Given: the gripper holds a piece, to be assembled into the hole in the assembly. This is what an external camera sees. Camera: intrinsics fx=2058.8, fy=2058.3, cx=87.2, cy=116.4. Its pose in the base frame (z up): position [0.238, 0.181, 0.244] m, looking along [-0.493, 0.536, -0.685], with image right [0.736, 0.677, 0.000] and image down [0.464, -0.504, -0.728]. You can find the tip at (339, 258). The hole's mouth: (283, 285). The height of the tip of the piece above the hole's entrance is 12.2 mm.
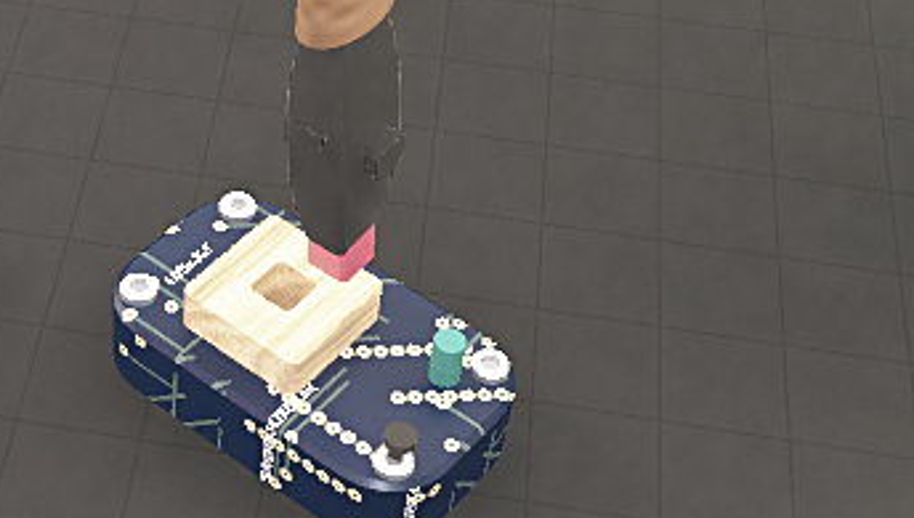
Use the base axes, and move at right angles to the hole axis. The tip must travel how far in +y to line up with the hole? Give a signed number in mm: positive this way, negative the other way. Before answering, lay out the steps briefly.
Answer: Move right ≈ -7.1 mm, along [0.83, 0.55, 0.00]
Move away from the camera ≈ 5.2 mm, along [-0.55, 0.83, 0.00]
y: -7.1 × 0.55 + 5.2 × 0.83 = 0.4 mm
Answer: 0.4
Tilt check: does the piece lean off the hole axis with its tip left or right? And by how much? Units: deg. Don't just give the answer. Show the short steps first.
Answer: Tip at (339, 258)
30 mm back along its center line: (343, 100)
If it were straight, that would be at (360, 90)
The difference has a component of 15.9 px left
At about 8.32 px/mm, that's 15.9 / 8.32 = 1.9 mm
Its top leans asin(1.9 / 30) = 4° that way, so its tip points right
Answer: 4 degrees right
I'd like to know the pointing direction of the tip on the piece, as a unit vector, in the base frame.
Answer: [0.02, 0.09, -1.00]
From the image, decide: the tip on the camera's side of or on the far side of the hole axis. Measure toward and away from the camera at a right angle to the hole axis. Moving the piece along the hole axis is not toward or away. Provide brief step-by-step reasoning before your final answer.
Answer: Tip at (339, 258), hole at (283, 285)
Gap along the axis ≈ 12.2 mm
Pushed straight in, it lands at (332, 319)
Its miss has a component of 28.4 px towards the camera
Scale that way ≈ 5.46 px/mm
Offset = 28.4 / 5.46 = 5.2 mm
Answer: Camera's side
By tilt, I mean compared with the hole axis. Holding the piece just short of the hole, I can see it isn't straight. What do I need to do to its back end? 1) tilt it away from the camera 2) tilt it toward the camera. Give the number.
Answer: 1
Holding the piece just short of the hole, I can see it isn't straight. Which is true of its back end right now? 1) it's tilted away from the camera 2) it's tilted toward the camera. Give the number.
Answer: 2
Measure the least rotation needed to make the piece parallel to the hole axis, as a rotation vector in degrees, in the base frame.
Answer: [-5, 1, 0]
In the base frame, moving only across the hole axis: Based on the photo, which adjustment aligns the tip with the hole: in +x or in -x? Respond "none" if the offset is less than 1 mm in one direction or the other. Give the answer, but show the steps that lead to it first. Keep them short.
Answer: Move right ≈ -7.1 mm, along [0.83, 0.55, 0.00]
Move away from the camera ≈ 5.2 mm, along [-0.55, 0.83, 0.00]
x: -7.1 × 0.83 + 5.2 × -0.55 = -8.8 mm
Answer: -x
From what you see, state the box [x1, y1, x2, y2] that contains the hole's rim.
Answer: [247, 258, 319, 312]
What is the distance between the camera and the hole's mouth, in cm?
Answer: 28.6 cm
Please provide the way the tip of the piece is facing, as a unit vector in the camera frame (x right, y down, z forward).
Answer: [0.07, 0.69, 0.72]
